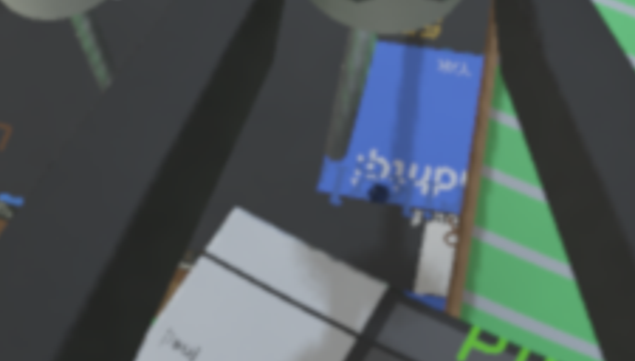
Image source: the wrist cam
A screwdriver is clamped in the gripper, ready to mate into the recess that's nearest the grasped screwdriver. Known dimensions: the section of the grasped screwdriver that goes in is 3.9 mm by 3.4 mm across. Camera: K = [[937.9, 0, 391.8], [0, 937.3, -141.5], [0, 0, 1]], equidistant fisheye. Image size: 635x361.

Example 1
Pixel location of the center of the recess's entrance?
(379, 193)
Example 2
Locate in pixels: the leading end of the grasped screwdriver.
(336, 153)
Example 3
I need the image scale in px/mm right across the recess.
5.6
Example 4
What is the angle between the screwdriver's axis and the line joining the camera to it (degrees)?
22.8 degrees
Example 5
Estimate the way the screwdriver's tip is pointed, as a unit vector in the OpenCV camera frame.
[-0.14, 0.64, 0.75]
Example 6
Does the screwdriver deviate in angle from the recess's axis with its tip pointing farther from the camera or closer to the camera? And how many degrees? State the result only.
Farther, 5.5 degrees
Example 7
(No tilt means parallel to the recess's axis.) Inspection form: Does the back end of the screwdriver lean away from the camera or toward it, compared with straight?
The back end leans 5.5° toward the camera.
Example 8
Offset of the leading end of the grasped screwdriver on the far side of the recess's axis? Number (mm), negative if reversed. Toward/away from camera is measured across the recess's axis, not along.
1.6
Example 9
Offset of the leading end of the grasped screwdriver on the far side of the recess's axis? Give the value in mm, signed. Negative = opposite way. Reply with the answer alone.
1.6
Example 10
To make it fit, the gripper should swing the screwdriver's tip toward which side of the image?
Right
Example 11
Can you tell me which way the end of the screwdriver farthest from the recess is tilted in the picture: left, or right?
Right
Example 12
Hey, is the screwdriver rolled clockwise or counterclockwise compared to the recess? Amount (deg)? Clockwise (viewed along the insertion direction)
Unclear from this view: probably between 8.0 degrees clockwise and 26.0 degrees counterclockwise. I'd look again from closer, or from another side.
